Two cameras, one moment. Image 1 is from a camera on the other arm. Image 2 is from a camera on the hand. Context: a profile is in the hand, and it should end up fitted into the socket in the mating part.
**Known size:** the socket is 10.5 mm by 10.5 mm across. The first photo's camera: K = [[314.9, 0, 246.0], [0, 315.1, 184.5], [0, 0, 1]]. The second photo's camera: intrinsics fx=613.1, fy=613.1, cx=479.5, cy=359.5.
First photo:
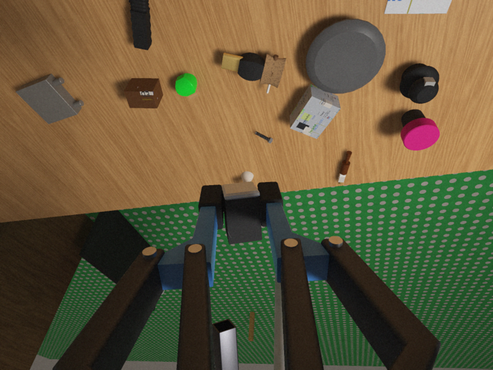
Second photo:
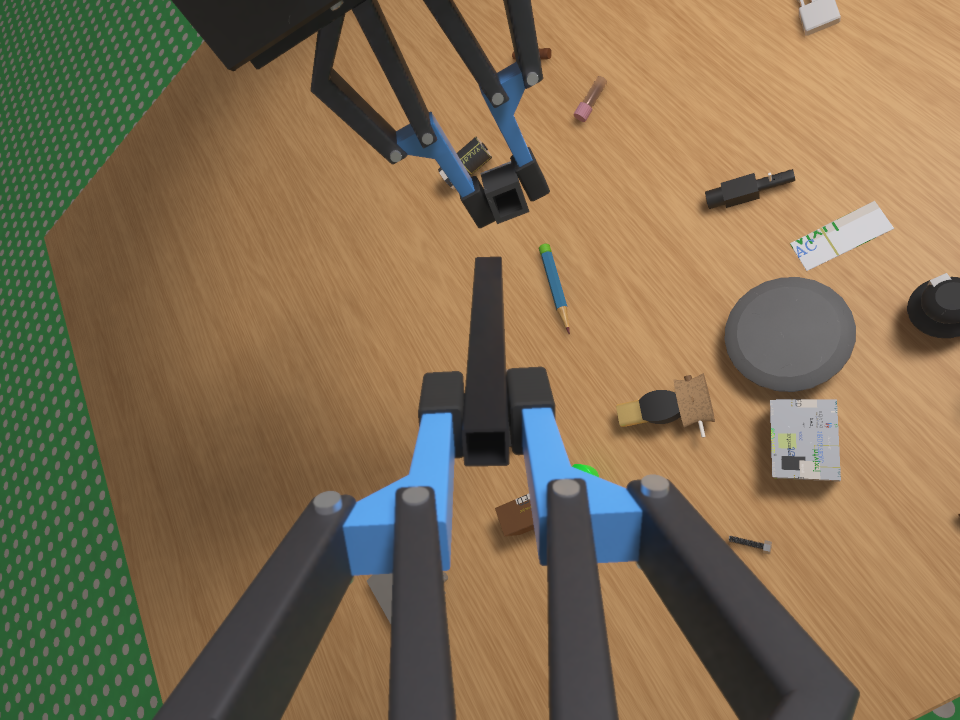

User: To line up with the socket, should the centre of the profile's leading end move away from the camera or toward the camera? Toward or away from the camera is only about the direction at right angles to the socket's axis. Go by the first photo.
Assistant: away
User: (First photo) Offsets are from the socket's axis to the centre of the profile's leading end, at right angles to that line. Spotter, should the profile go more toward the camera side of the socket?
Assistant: No
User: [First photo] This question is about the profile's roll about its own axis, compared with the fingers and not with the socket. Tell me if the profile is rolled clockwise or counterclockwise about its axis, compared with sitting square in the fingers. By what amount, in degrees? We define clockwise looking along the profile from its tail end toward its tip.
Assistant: 0°
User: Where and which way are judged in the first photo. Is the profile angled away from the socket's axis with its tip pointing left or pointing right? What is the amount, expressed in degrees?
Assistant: right, 2°
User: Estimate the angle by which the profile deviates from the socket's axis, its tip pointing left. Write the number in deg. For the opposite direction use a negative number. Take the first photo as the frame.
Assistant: -2
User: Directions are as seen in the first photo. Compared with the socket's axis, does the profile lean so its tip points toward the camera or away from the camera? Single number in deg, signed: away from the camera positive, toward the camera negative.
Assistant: 12
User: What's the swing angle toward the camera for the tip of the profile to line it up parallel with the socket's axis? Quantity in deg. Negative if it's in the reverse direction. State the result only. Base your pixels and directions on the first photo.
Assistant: 12
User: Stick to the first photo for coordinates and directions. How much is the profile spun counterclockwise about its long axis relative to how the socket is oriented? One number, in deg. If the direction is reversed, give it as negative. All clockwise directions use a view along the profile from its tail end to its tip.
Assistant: -18
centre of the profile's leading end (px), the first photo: (223, 325)
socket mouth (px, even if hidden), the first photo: (243, 234)
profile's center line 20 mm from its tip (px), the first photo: (226, 361)
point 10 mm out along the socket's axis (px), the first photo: (244, 253)
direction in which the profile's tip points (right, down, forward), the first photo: [-0.06, -0.99, -0.11]
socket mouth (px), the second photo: (507, 203)
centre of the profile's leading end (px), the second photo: (488, 269)
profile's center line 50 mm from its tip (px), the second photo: (487, 327)
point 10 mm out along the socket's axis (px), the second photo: (510, 213)
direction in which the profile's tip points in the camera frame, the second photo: [0.02, -0.48, 0.88]
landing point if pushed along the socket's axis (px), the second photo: (477, 211)
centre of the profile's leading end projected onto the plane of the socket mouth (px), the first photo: (214, 240)
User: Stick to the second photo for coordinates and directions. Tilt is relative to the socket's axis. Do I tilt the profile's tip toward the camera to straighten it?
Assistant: Yes.
